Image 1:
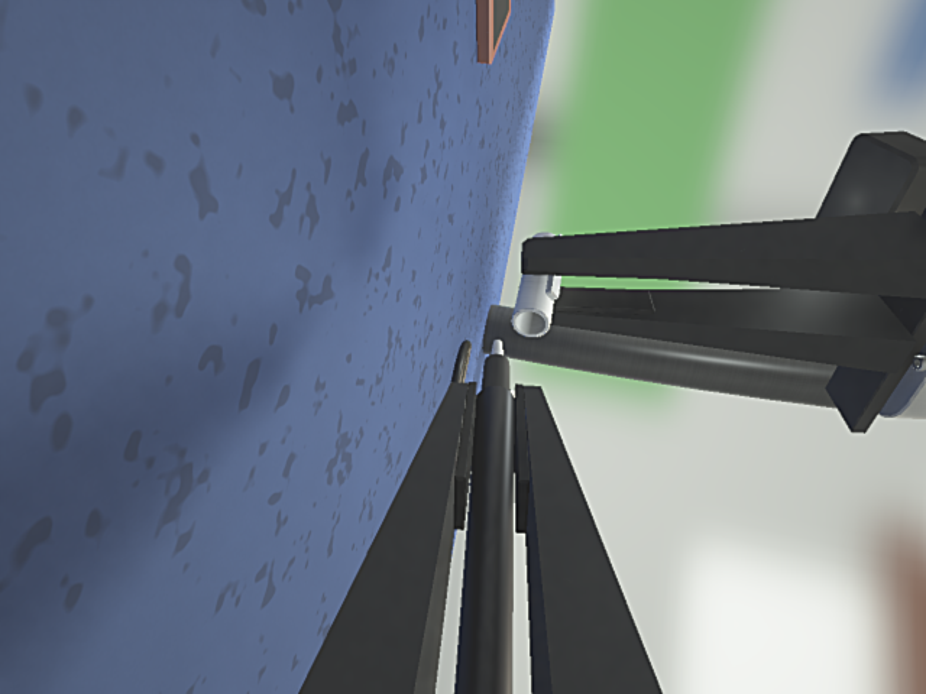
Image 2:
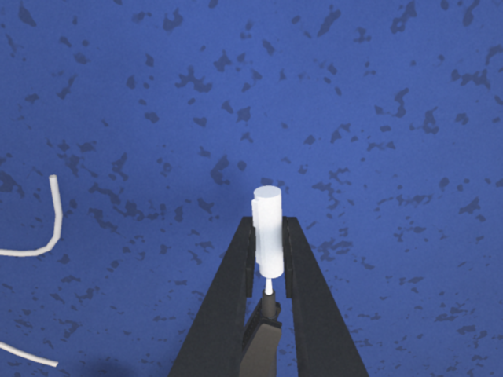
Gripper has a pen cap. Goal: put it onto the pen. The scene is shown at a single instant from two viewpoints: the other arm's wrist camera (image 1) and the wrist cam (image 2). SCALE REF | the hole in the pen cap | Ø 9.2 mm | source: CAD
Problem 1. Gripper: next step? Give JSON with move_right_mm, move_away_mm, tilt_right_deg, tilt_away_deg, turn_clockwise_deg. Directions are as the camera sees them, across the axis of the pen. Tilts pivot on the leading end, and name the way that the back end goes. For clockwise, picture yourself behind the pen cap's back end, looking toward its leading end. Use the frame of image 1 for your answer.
{"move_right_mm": -9.7, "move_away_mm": -1.7, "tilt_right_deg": -8, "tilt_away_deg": 2, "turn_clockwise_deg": 0}
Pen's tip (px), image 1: [497, 342]
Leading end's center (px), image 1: [530, 323]
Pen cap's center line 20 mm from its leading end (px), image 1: [537, 284]
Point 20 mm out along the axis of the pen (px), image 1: [499, 301]
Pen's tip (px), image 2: [268, 278]
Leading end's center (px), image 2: [271, 270]
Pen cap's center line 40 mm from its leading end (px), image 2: [267, 198]
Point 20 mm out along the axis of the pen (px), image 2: [268, 244]
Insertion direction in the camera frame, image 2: [0.01, 0.95, 0.30]
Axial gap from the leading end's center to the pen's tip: 0.011 m
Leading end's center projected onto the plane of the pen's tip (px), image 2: [271, 289]
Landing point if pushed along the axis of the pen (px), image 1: [531, 347]
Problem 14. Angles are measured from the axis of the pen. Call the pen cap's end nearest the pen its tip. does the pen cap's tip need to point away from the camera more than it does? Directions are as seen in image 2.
no
